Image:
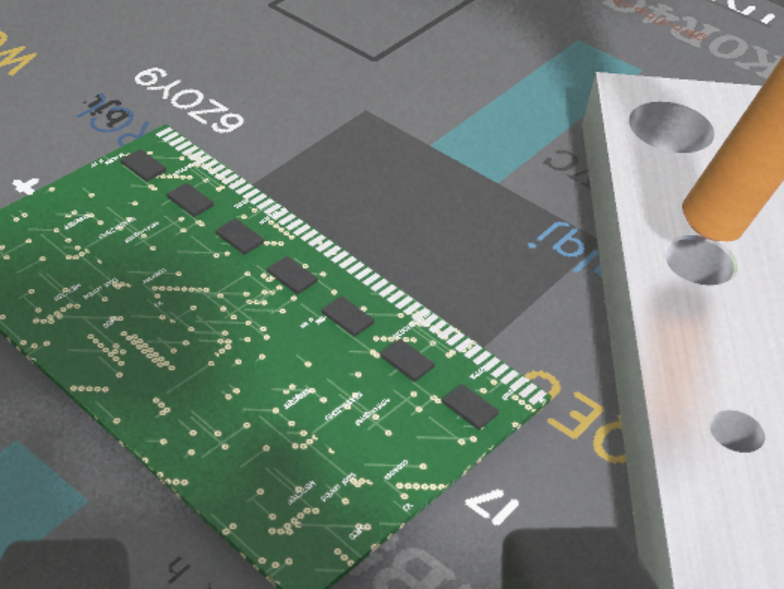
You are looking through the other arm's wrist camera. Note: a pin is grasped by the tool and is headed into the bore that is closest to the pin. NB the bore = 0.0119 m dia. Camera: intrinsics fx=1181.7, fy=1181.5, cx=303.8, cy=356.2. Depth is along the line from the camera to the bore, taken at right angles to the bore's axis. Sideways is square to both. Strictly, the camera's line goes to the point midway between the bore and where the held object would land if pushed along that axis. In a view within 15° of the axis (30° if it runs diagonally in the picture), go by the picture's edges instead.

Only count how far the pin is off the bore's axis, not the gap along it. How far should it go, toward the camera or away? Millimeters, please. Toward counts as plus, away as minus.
-0.8 mm
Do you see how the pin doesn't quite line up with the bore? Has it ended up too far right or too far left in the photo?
It's ended up too far left.
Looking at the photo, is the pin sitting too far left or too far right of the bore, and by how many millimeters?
Too far left, 0.9 mm
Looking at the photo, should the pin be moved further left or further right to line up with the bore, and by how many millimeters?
Further right, 0.9 mm
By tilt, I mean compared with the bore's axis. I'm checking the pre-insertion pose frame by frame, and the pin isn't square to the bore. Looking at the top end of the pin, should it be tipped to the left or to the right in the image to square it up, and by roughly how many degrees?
To the left, about 12°
